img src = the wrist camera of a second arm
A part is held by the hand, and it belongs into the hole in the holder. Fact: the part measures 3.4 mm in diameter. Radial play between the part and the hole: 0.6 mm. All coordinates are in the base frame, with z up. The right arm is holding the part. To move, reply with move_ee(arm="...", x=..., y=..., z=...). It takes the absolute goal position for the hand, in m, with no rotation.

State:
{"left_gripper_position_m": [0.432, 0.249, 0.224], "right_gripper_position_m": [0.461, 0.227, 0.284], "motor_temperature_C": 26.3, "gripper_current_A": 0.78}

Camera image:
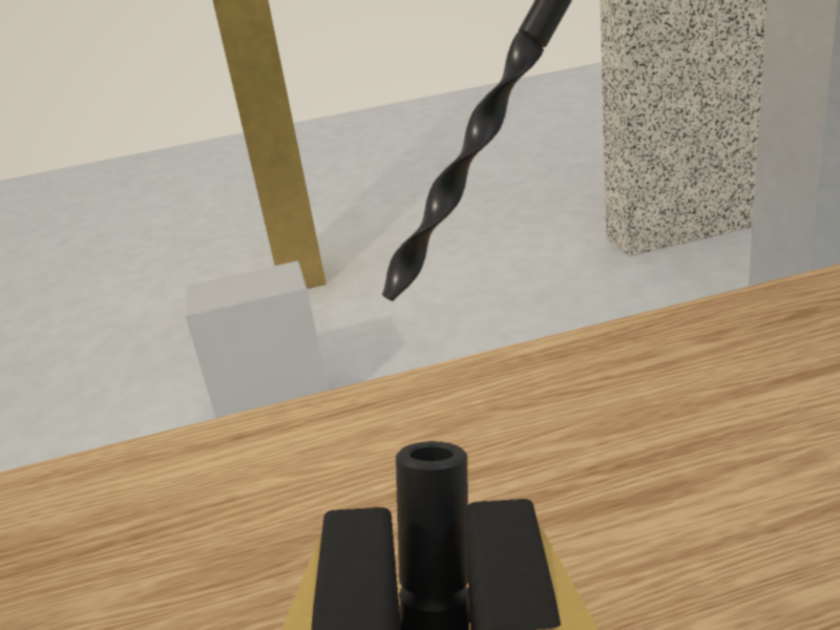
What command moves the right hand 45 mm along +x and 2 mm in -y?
move_ee(arm="right", x=0.506, y=0.225, z=0.284)
